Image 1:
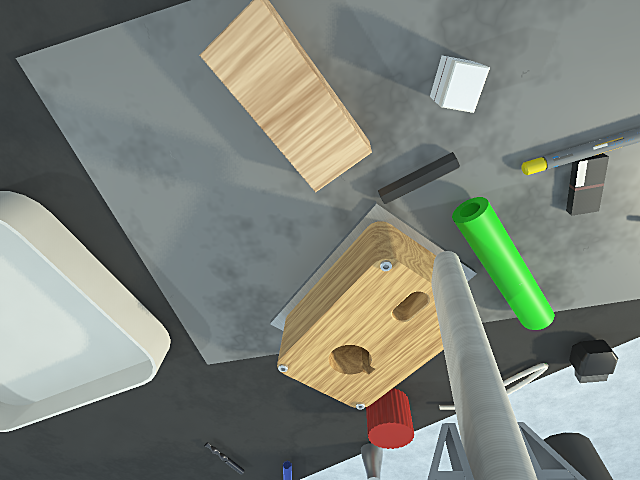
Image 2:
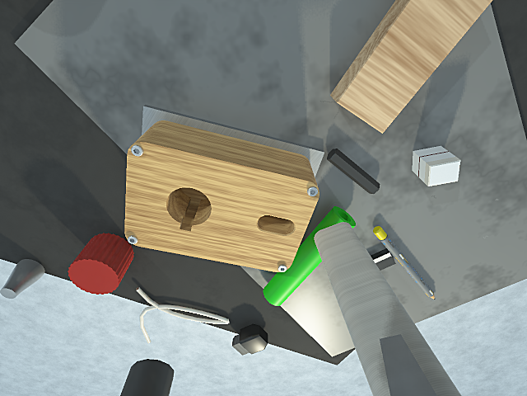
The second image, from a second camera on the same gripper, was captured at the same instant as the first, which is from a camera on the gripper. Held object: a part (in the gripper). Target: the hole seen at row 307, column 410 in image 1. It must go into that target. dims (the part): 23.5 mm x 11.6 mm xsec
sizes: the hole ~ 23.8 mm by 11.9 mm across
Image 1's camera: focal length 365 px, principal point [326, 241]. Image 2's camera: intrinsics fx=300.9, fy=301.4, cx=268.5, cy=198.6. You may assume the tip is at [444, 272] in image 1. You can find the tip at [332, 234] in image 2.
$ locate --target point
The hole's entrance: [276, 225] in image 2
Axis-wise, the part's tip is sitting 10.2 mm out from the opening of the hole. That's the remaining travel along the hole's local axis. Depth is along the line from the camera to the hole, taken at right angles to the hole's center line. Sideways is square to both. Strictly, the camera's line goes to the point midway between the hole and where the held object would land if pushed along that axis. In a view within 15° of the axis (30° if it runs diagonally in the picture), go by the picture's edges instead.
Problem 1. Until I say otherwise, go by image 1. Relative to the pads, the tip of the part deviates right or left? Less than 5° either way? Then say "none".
right
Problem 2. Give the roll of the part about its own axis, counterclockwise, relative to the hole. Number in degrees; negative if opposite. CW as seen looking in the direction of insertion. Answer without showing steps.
37
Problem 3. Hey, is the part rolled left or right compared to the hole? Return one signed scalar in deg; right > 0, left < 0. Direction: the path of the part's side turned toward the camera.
-37
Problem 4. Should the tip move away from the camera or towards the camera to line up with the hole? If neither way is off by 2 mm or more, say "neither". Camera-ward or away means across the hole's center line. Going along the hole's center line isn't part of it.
away
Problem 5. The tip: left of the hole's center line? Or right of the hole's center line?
right
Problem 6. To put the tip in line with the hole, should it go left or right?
left
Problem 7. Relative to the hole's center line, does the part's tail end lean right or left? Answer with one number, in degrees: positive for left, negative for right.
4
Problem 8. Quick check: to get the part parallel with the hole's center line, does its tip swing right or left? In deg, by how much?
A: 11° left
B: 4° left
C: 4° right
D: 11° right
B
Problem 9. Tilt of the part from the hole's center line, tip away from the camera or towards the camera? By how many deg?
7° away
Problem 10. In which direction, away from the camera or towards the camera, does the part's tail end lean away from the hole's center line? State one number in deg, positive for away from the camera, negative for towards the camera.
-7
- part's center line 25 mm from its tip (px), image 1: [453, 303]
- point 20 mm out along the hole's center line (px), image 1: [416, 334]
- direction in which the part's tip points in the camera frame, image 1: [0.15, -0.45, 0.88]
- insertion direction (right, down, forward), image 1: [0.04, -0.53, 0.85]
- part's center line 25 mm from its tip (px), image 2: [345, 258]
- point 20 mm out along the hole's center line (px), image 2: [277, 246]
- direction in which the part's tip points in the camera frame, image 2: [-0.06, -0.39, 0.92]
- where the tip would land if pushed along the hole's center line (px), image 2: [329, 224]
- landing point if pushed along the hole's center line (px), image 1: [440, 260]
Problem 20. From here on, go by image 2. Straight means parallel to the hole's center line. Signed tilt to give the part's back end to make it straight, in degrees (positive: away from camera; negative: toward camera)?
+7°
